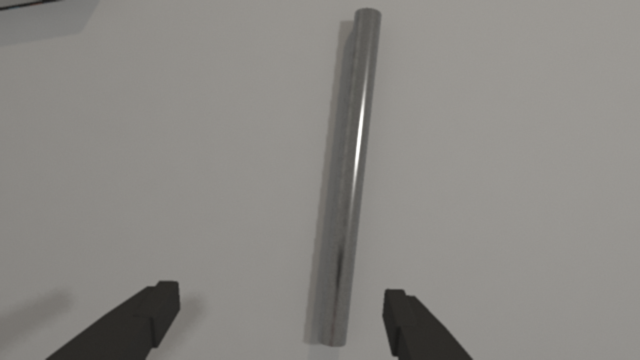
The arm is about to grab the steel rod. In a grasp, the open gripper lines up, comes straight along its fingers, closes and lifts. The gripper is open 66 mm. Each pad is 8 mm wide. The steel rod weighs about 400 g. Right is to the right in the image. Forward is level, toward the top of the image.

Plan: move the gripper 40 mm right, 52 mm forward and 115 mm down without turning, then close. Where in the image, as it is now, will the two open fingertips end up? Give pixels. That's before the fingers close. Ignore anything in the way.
[309, 170] and [413, 174]

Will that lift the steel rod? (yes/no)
yes

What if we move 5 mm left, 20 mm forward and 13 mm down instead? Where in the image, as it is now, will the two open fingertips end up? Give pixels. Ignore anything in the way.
[181, 231] and [363, 237]

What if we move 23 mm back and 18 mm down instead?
[196, 348] and [375, 354]

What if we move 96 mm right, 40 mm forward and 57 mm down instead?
[422, 184] and [558, 189]

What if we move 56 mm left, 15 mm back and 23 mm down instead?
[53, 322] and [227, 328]

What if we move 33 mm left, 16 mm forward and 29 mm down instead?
[125, 238] and [289, 244]

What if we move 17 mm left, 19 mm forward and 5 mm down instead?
[136, 236] and [329, 243]

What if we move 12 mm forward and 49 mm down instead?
[219, 243] and [364, 249]
